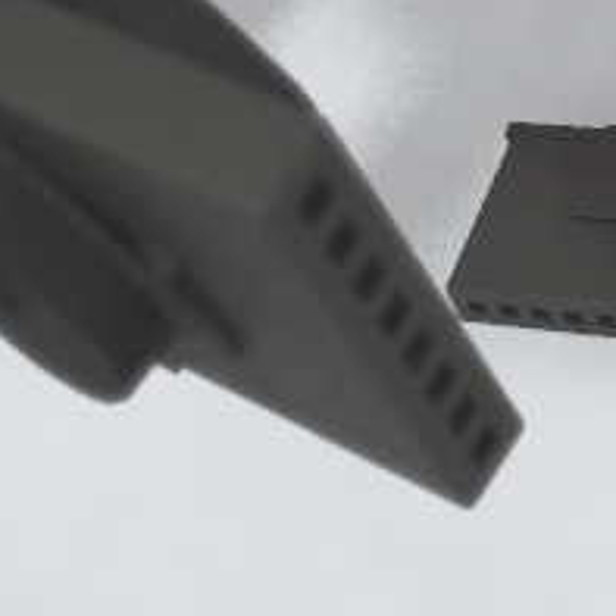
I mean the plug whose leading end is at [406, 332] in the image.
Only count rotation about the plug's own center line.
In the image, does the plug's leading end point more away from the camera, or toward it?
Toward
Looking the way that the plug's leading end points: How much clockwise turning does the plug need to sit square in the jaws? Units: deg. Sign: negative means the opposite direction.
-5.6
